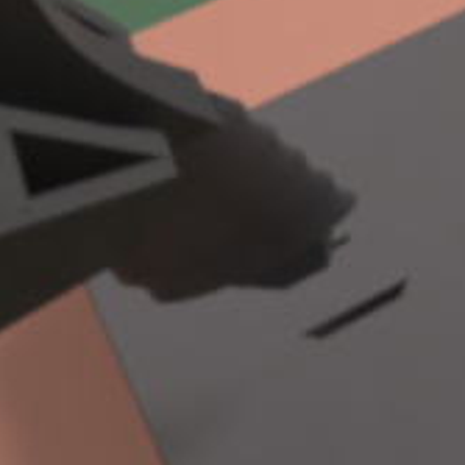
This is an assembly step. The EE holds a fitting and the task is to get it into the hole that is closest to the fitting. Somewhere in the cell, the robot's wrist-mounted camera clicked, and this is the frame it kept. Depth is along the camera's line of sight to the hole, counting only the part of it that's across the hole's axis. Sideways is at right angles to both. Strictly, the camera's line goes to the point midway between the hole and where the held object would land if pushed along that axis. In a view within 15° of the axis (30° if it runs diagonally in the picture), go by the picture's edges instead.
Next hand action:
It's lined up and straight, so guide it straight in.

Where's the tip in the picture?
[305, 276]

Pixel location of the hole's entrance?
[358, 311]

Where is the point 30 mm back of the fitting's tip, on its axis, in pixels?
[69, 125]

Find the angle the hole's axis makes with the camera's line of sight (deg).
35°

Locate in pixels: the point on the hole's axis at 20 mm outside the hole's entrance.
[238, 235]

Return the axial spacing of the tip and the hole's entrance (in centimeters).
1.00 cm

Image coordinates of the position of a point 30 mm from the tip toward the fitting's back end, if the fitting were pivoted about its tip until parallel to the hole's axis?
[70, 125]

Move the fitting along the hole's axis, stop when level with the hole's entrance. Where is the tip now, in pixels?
[359, 311]
